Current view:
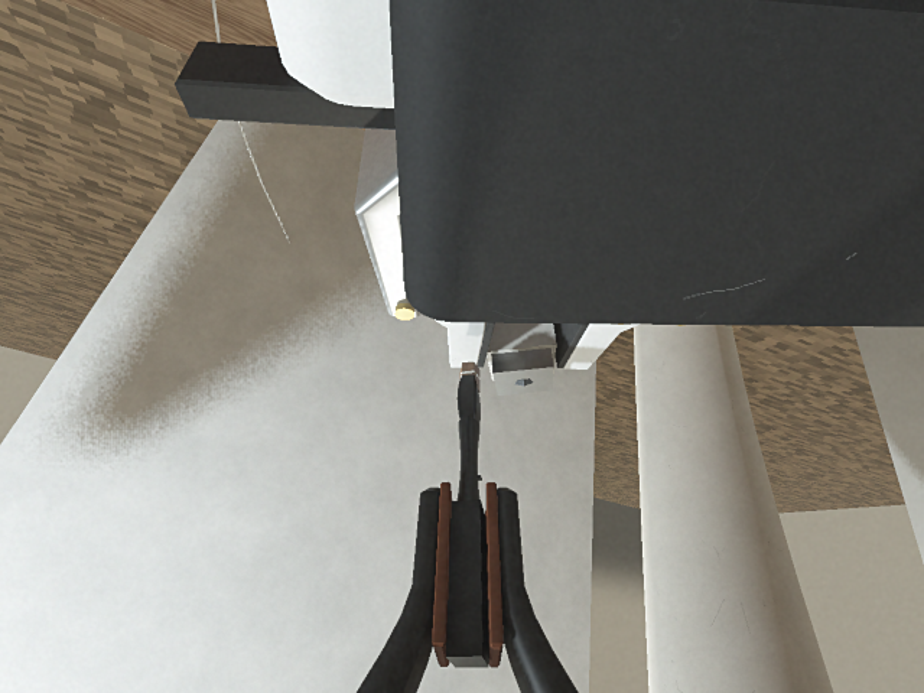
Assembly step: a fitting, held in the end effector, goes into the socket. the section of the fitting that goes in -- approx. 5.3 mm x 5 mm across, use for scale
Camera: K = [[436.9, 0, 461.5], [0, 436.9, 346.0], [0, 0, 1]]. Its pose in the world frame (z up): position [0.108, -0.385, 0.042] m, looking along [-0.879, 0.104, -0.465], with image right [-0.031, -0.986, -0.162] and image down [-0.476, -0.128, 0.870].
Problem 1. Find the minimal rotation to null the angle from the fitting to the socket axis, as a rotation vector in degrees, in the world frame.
[2, -17, -3]
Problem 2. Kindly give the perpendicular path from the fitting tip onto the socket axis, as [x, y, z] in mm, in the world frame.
[-15.6, -15.8, -3.2]
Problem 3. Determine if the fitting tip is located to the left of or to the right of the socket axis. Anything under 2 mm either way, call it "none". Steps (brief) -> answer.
Tip at [469, 367], socket at [524, 382]
Gap along the axis ≈ 1.7 mm
Pushed straight in, it lands at [469, 361]
Its miss has a component of 52.8 px left
Scale that way ≈ 3.55 px/mm
Offset = 52.8 / 3.55 = 14.9 mm
Final answer: Left
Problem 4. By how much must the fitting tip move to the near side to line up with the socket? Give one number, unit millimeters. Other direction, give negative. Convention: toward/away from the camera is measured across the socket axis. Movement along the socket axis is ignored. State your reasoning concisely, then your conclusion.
Tip at [469, 367], socket at [524, 382]
Gap along the axis ≈ 1.7 mm
Pushed straight in, it lands at [469, 361]
Its miss has a component of 24.8 px to the near side
Scale that way ≈ 1.48 px/mm
Offset = 24.8 / 1.48 = 16.8 mm
Final answer: -16.8
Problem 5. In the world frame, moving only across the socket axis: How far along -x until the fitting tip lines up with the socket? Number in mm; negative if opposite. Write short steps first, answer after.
Move right ≈ 14.9 mm, along [0.08, -0.98, -0.20]
Move to the far side ≈ 16.8 mm, along [-1.00, -0.07, -0.02]
x: 14.9 × 0.08 + 16.8 × -1.0 = -15.6 mm
Final answer: 15.6
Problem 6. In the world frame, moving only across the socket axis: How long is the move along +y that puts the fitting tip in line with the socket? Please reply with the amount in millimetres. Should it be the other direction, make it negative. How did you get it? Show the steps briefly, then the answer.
Move right ≈ 14.9 mm, along [0.08, -0.98, -0.20]
Move to the far side ≈ 16.8 mm, along [-1.00, -0.07, -0.02]
y: 14.9 × -0.98 + 16.8 × -0.07 = -15.8 mm
Final answer: -15.8
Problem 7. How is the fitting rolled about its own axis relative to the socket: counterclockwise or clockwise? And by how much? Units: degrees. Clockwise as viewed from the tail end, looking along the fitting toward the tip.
Unclear from this view: probably between 20 deg clockwise and 15 deg counterclockwise. A closer look or another angle would help.
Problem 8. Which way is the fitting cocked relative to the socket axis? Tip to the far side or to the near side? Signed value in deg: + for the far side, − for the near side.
18
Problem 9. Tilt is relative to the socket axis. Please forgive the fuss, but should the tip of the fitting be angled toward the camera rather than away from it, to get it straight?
Yes
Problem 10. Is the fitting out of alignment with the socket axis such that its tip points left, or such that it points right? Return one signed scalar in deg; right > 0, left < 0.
1
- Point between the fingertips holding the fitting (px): [469, 500]
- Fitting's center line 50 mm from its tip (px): [468, 567]
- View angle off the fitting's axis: 47 deg
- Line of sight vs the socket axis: 67 deg
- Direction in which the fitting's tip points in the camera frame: [0.02, -0.70, 0.72]
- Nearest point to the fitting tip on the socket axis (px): [524, 387]
